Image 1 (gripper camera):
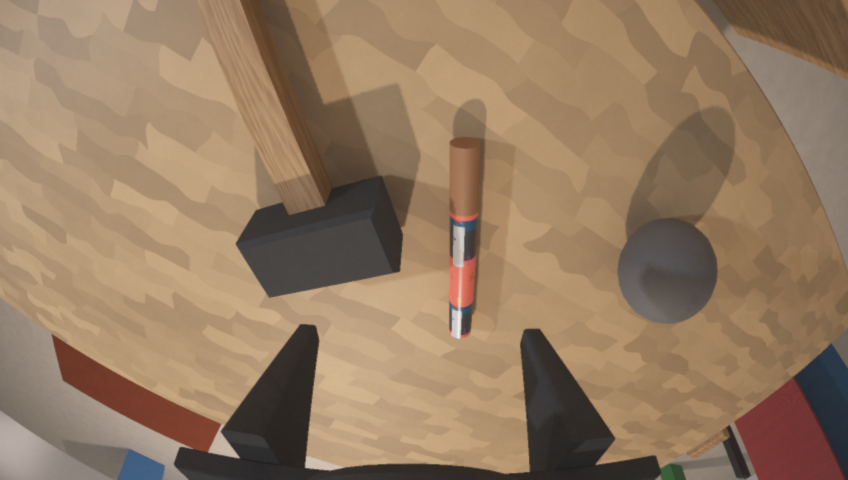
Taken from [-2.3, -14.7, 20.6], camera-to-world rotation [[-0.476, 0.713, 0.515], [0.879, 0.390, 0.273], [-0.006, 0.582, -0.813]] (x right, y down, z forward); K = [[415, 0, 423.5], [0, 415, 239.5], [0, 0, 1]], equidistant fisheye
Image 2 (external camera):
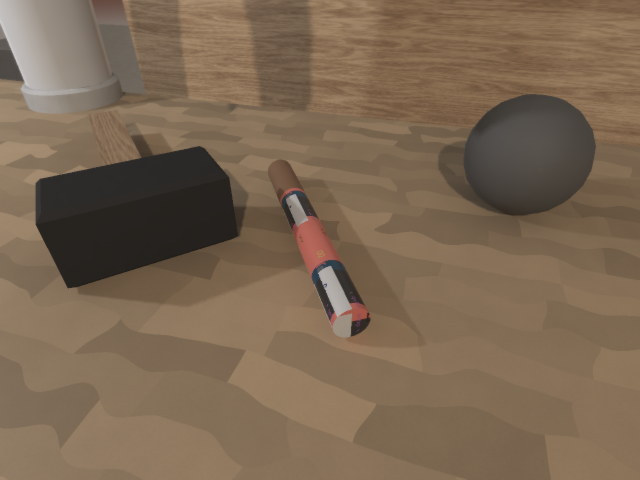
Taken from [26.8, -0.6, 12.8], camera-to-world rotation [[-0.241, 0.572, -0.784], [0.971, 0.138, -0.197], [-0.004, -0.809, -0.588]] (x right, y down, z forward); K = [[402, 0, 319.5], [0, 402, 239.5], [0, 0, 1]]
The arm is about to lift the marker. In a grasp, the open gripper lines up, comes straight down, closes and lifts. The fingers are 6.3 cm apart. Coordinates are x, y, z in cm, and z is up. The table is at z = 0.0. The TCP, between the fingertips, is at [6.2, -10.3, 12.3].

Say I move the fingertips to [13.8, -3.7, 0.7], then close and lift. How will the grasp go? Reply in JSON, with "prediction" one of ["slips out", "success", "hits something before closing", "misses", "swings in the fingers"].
{"prediction": "success"}

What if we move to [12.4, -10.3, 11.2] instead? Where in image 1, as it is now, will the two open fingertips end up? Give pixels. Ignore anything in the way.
[280, 393] and [426, 402]

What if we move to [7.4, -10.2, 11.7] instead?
[314, 341] and [500, 345]

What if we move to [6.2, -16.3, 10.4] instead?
[171, 223] and [349, 225]

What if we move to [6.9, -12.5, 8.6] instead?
[279, 249] and [445, 253]

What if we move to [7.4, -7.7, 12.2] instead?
[380, 376] and [558, 374]

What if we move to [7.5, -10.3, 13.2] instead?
[301, 375] and [501, 381]

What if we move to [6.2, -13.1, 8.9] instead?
[268, 234] and [442, 237]

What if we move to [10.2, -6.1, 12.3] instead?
[387, 423] and [541, 421]
